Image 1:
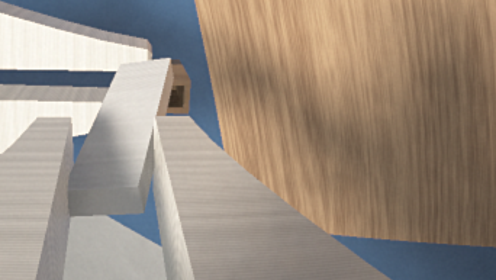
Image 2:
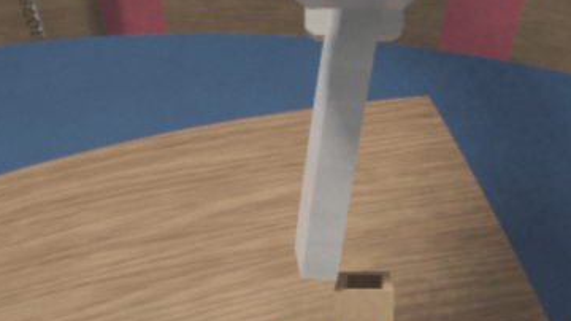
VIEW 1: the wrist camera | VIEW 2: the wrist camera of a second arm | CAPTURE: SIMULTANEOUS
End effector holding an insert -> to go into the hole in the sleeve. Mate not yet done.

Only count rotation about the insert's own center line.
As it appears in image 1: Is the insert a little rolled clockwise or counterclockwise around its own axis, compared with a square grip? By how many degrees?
12° counterclockwise
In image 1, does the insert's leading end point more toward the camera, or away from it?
away
